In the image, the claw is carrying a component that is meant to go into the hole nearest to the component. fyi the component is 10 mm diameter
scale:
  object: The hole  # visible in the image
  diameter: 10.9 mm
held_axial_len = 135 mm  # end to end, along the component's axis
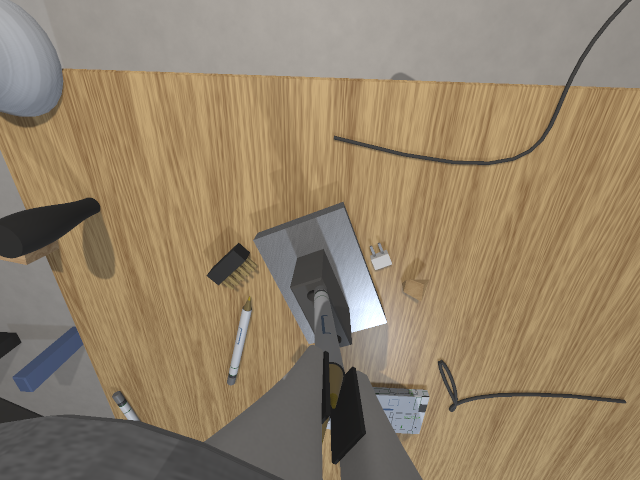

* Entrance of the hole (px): [313, 295]
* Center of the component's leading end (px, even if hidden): [320, 291]
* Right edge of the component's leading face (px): [326, 292]
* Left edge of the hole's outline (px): [306, 295]
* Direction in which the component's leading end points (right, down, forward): [-0.03, -0.07, 1.00]
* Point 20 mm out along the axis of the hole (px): [312, 312]
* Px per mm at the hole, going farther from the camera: 1.1
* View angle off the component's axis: 13.5°
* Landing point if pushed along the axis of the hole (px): [320, 288]
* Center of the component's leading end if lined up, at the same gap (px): [313, 299]
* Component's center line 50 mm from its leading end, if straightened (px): [317, 340]
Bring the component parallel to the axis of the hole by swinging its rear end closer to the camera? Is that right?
No
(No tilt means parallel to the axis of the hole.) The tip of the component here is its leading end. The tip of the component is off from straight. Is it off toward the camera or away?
away
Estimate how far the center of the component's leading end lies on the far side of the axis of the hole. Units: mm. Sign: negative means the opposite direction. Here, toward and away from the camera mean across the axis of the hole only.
-7.3
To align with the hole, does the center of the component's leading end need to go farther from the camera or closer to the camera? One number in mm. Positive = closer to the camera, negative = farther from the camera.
-7.3
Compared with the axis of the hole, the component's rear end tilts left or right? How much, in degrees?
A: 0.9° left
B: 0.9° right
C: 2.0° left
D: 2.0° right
D
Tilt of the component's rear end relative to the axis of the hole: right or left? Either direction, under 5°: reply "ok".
ok
